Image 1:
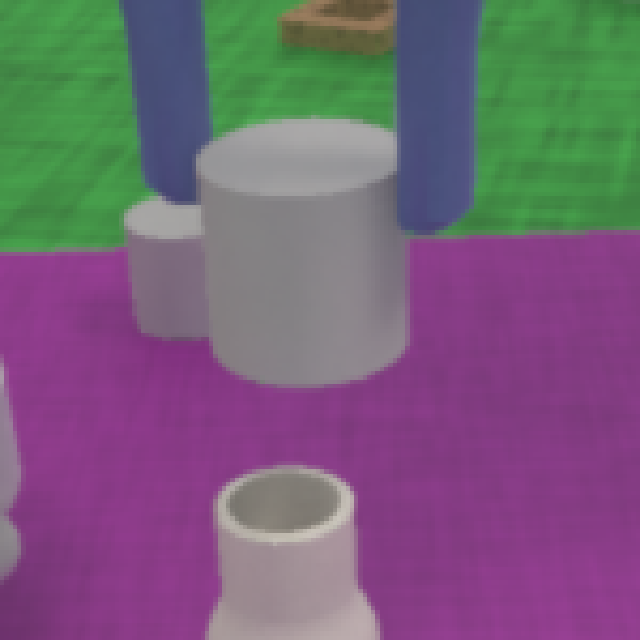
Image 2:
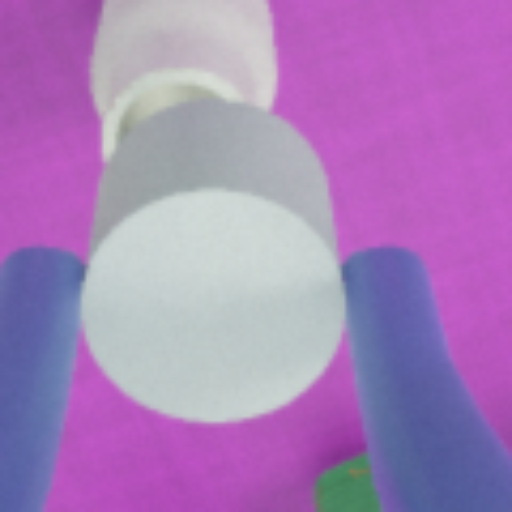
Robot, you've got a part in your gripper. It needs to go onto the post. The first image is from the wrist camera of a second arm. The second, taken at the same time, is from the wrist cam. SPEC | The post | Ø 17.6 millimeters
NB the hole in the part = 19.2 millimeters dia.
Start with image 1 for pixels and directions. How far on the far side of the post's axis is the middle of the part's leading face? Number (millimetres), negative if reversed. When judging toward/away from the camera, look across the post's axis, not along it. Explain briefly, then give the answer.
Image 1: leading end at (310, 342), post at (284, 501)
Image 2: leading end at (213, 205), post at (180, 142)
Let g be the gap along the axis, d the offset away from image 1's camera, and s the offset to the right in image 1
s ≈ 4.2 mm
In image 1 it looks 18.1 mm out along the axis: 0.85 g + 0.52 d - 0.01 s = 18.1
In image 2 it looks 6.0 mm out along the axis: 0.39 g - 0.81 d - 0.44 s = 6.0
Solving: g = 21.1 mm, d = 0.5 mm
=> 0.5
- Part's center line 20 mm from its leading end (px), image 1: (302, 170)
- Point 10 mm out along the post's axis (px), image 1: (279, 430)
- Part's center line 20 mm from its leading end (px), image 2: (213, 302)
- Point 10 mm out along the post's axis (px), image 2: (178, 179)
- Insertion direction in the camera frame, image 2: [0.00, -0.35, 0.94]
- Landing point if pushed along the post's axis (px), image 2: (213, 125)
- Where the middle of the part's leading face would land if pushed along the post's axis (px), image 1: (317, 498)
